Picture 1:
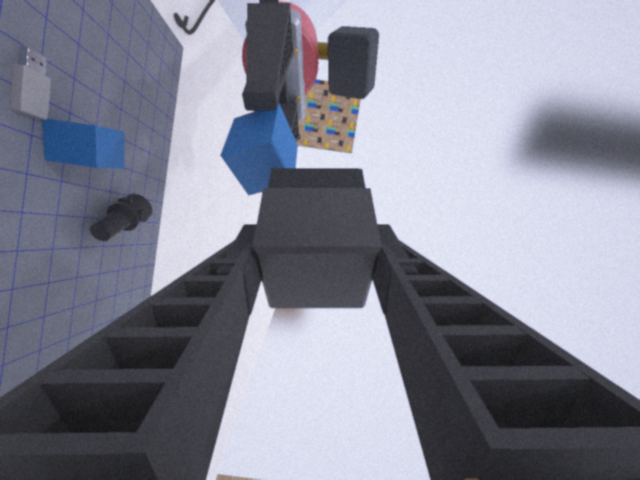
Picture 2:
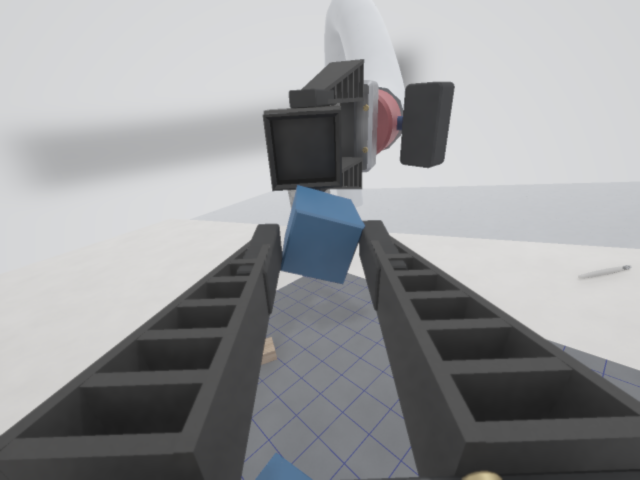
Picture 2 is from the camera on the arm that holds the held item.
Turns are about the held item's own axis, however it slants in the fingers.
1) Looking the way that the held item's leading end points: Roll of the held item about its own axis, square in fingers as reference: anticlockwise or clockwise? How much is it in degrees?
clockwise, 18°

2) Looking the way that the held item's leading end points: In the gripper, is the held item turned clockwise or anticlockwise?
clockwise

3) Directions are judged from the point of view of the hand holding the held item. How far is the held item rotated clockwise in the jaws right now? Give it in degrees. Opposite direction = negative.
18
